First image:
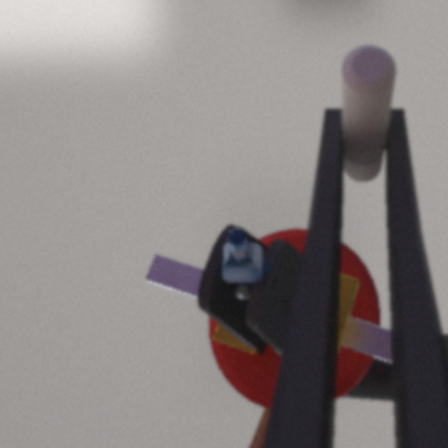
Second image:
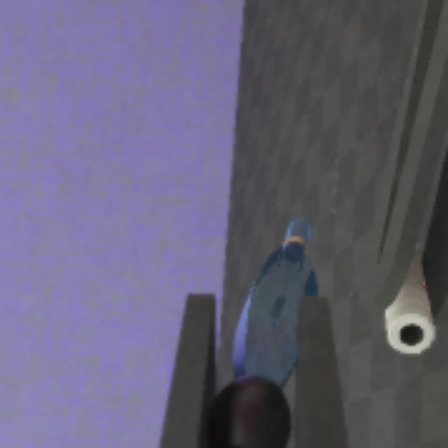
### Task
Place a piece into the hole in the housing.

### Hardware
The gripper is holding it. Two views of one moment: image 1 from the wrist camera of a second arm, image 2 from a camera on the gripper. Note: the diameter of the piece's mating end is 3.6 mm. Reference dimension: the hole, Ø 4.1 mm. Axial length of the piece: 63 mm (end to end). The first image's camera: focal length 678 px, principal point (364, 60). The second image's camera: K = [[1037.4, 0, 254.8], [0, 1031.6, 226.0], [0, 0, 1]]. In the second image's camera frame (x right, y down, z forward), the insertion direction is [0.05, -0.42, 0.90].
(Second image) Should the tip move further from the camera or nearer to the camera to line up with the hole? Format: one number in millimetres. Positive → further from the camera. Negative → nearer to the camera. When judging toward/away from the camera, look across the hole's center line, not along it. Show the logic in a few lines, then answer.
The second image: tip at (300, 228), hole at (411, 334)
The first image: tip at (236, 237), hole at (362, 164)
Let g be the gap along the axis, d the offset away from the second image's camera, and s the offset to the right in the second image
s ≈ -16.8 mm
In the second image it looks -19.2 mm out along the axis: 0.52 g + 0.85 d + 0.08 s = -19.2
In the first image it looks 15.8 mm out along the axis: 0.3 g - 0.89 d + 0.34 s = 15.8
Solving: g = 3.3 mm, d = -23.0 mm
=> +23.0
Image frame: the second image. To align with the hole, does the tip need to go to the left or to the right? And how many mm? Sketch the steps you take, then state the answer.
Tip at (300, 228), hole at (411, 334)
Gap along the axis ≈ 3.3 mm
Pushed straight in, it lands at (300, 219)
Its miss has a component of 102.0 px to the left
Scale that way ≈ 6.08 px/mm
Offset = 102.0 / 6.08 = 16.8 mm
=> 16.8 mm right
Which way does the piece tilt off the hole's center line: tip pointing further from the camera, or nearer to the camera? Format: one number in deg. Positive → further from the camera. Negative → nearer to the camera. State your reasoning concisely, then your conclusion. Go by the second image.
If it were straight, the piece would be seen about 25° from end-on
It's seen about 23° from end-on
Its rear end leans 25 - 23 = 2° nearer to the camera, so its tip points further from the camera
=> +2
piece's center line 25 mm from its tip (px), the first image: (242, 260)
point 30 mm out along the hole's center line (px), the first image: (360, 201)
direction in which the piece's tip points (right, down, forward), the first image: [0.12, -0.44, -0.89]
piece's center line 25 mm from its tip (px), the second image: (281, 298)
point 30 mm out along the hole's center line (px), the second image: (428, 443)
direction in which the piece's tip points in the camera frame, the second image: [0.14, -0.38, 0.91]
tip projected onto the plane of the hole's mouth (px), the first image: (234, 233)
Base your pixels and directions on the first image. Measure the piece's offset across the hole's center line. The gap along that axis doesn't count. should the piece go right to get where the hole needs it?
yes
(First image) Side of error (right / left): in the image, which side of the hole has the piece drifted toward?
Left
